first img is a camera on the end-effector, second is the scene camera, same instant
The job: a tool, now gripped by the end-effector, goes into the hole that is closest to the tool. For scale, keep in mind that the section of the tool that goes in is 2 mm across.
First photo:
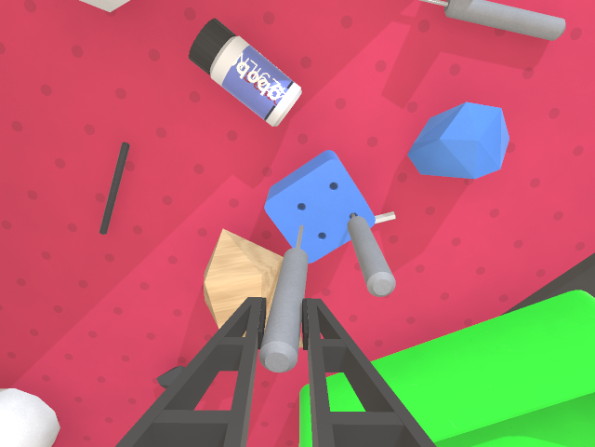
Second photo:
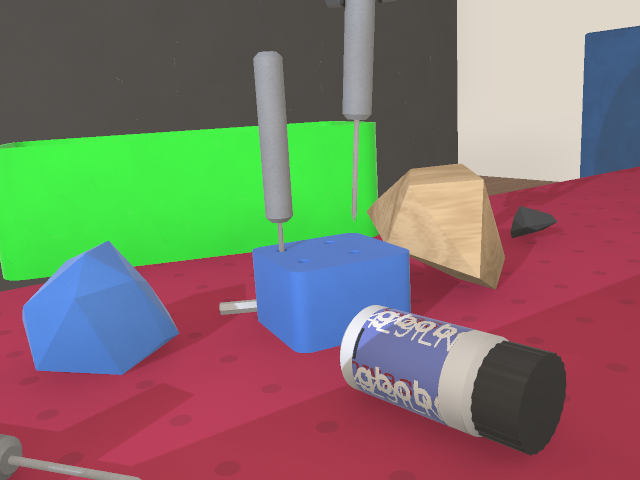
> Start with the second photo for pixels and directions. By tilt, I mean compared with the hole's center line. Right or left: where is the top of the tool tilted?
right
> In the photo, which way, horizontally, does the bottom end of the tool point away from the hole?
Left
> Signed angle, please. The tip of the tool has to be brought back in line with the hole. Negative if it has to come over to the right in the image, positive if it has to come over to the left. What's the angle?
-4°
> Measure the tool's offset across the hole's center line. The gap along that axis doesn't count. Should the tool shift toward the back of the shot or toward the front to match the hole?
Toward the front
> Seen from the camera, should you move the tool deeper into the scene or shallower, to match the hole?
Shallower
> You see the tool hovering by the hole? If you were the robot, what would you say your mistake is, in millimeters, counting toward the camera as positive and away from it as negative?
-6.4 mm
